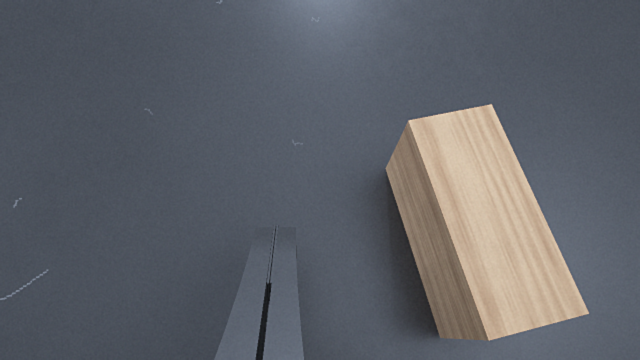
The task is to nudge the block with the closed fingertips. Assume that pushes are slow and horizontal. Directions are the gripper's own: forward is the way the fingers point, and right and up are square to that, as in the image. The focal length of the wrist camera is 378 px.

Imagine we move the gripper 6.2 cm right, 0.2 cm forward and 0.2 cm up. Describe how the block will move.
It slides along with almost no turn.
